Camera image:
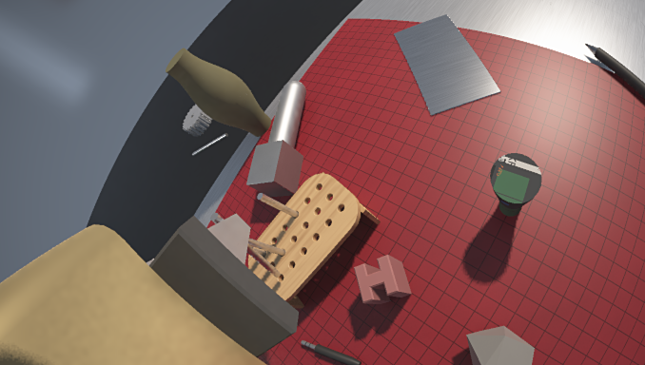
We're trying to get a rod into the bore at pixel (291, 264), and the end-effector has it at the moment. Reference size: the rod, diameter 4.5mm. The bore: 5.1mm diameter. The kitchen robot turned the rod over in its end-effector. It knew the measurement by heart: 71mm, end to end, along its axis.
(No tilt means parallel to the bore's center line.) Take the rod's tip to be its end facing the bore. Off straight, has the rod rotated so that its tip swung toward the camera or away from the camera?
Away from the camera
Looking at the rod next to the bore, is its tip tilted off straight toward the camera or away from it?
Its tip is tilted off away from the camera.
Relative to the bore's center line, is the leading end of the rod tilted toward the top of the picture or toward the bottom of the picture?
down
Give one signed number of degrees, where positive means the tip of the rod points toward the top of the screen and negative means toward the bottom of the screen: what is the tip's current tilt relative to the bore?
-17
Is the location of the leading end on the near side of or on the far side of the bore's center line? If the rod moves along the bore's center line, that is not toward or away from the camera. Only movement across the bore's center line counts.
far side
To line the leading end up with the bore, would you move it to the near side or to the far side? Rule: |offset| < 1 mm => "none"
near side
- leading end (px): (277, 274)
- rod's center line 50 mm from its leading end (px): (236, 238)
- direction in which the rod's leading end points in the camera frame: [0.28, 0.56, 0.78]
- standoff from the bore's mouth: 7.6 mm
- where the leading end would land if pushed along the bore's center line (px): (284, 275)
